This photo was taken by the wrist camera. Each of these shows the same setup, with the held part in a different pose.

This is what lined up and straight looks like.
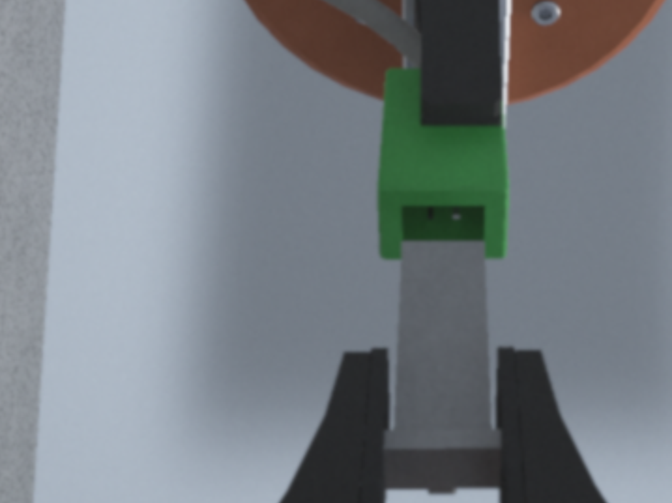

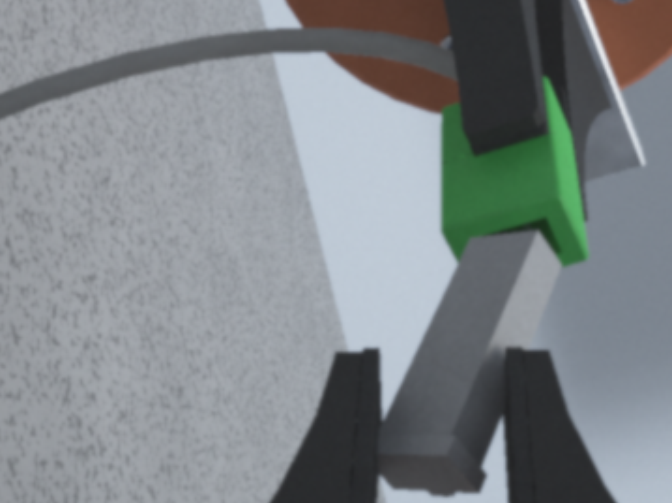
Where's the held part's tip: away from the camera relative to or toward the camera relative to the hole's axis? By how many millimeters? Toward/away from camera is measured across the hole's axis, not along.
toward, 6.2 mm

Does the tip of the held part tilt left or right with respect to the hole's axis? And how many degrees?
right, 23°

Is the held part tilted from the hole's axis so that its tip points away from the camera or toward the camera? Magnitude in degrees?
toward, 8°
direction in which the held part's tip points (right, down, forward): [0.34, -0.65, 0.68]

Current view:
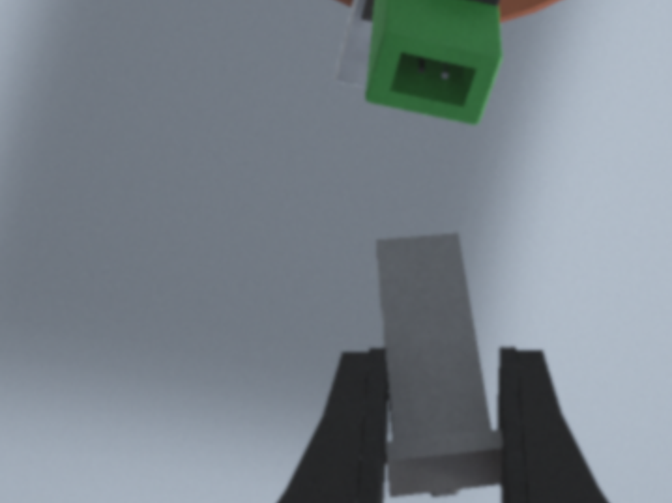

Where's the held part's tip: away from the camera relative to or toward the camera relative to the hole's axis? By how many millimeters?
away, 7.5 mm

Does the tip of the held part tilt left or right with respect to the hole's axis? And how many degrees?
left, 7°

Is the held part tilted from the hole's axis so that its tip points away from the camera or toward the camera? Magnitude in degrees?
toward, 3°
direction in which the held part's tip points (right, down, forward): [-0.14, -0.62, 0.77]

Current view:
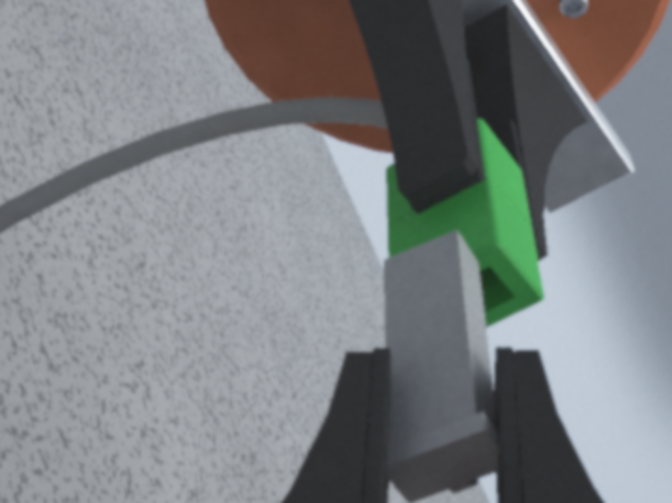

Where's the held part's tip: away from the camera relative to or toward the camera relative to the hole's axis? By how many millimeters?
toward, 7.5 mm

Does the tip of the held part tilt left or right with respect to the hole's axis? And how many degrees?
0°

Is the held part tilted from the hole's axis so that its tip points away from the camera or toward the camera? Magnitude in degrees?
0°
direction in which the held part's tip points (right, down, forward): [-0.09, -0.56, 0.82]

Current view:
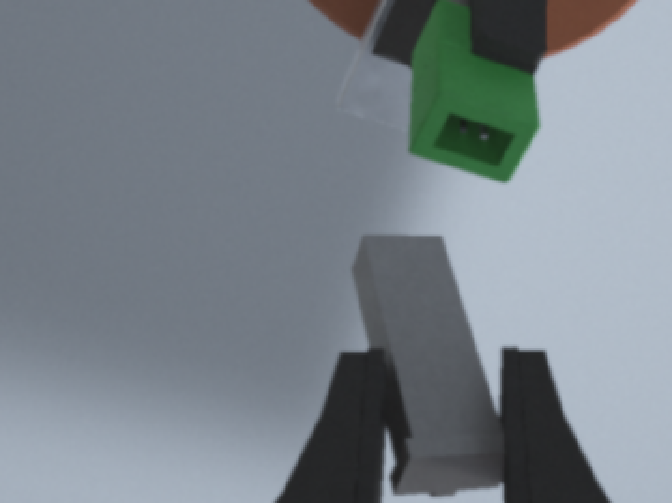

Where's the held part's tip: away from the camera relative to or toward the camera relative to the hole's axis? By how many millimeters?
toward, 6.4 mm

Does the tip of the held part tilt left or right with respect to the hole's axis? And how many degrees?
left, 13°

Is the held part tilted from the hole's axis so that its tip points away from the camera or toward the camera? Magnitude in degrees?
toward, 6°
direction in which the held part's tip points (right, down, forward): [-0.26, -0.64, 0.73]
